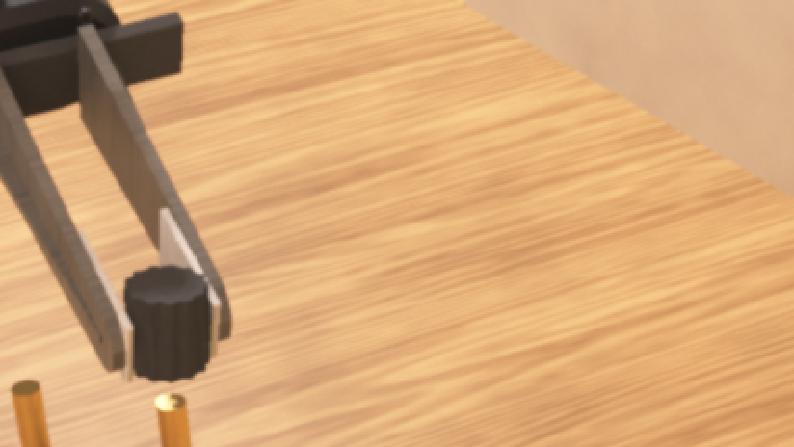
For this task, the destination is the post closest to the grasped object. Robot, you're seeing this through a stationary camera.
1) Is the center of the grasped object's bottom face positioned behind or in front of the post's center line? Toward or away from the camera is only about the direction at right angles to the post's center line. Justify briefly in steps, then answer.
Leading end at (168, 361), post at (171, 401)
Gap along the axis ≈ 14.0 mm
Pushed straight on, it lands at (173, 406)
Its miss has a component of 4.9 px toward the viewer
Scale that way ≈ 2.06 px/mm
Offset = 4.9 / 2.06 = 2.4 mm
Answer: in front

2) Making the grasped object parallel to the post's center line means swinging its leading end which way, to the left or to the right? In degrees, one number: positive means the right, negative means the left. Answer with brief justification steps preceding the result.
Leading end at (168, 361)
20 mm back along its center line: (166, 293)
If it were straight, that would be at (159, 294)
The difference has a component of 6.3 px to the right
At about 3.96 px/mm, that's 6.3 / 3.96 = 1.6 mm
Its top leans asin(1.6 / 20) = 5° that way, so its leading end points to the left
Answer: 5

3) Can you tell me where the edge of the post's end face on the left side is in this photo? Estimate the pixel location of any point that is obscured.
(155, 403)

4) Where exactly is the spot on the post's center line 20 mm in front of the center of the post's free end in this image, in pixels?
(163, 337)

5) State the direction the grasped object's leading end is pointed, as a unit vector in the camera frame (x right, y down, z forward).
[0.00, 0.84, 0.54]

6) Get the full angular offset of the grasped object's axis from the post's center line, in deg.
5
